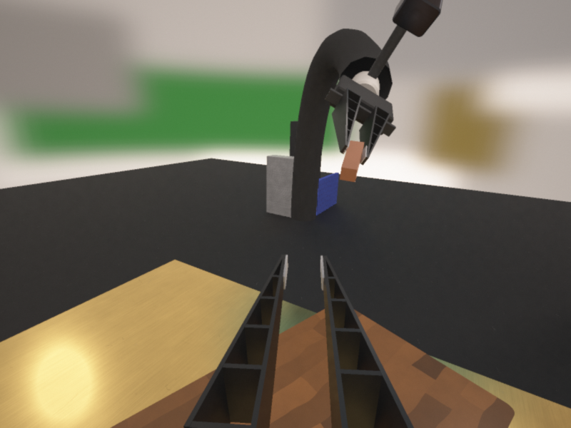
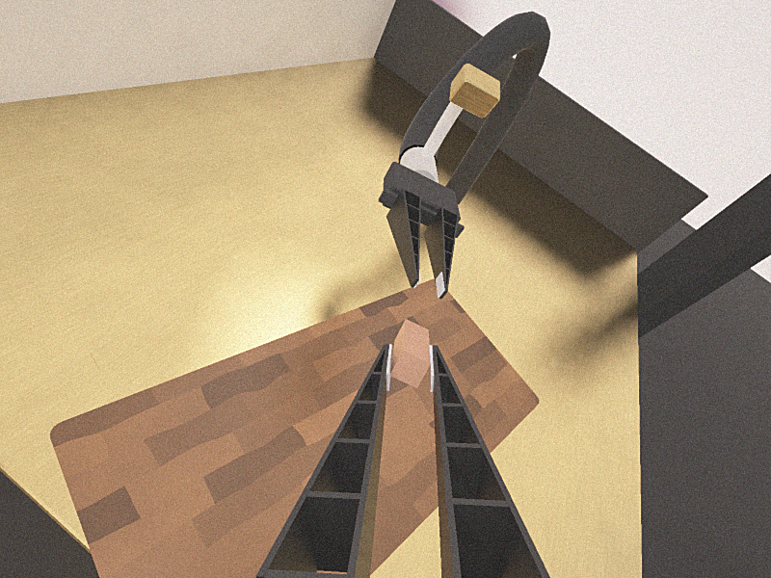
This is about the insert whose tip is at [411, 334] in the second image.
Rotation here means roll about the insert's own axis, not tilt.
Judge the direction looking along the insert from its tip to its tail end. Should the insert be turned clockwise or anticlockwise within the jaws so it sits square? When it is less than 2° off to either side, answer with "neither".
Clockwise

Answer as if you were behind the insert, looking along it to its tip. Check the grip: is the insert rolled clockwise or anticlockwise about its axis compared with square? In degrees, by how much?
25.5° clockwise
